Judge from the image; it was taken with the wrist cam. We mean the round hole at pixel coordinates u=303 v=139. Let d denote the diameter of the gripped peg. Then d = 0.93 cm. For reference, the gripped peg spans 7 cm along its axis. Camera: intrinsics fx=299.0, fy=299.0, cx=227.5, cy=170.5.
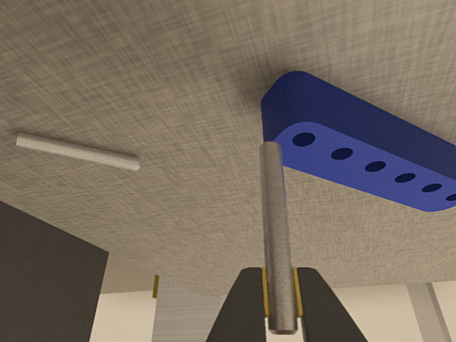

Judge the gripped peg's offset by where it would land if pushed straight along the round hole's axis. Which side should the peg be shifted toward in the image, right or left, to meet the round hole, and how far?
Right, 14.3 mm
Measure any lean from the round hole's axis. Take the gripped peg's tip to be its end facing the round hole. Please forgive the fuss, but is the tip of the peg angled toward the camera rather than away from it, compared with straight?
Yes
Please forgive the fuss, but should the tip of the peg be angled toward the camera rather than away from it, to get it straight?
No
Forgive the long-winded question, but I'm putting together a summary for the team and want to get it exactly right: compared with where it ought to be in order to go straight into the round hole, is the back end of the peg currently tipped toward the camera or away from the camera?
Away
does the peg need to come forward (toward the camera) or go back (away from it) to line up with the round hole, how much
back, 6.2 mm
